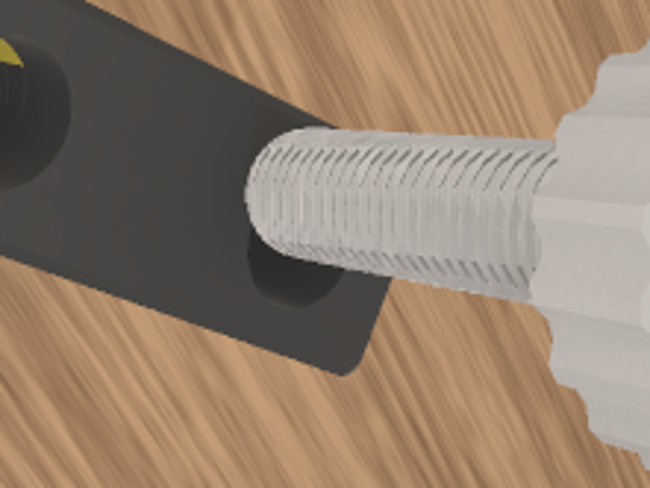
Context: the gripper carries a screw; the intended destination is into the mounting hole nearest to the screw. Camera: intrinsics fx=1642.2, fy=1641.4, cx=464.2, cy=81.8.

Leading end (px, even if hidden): (302, 192)
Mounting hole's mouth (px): (302, 241)
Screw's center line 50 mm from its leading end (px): (539, 222)
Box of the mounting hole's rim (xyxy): [247, 175, 354, 307]
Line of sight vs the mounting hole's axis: 40.1°
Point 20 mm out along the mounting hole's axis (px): (409, 275)
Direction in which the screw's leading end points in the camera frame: [-0.54, 0.00, 0.84]
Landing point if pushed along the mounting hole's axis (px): (289, 189)
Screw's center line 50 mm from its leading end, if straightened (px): (611, 279)

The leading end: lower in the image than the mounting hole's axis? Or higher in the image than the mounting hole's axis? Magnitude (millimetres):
Higher, 5.7 mm

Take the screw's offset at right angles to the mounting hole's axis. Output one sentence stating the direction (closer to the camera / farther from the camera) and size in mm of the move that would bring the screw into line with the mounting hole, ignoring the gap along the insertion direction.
Move it 4.4 mm farther from the camera.

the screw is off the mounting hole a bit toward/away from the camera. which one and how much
toward, 4.4 mm

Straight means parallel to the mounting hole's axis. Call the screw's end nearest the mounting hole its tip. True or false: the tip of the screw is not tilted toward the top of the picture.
True

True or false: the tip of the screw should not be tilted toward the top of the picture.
False

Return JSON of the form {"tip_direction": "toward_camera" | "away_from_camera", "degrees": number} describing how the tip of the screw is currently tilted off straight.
{"tip_direction": "away_from_camera", "degrees": 12.8}

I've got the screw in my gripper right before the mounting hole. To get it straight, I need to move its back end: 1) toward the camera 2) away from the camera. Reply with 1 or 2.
2
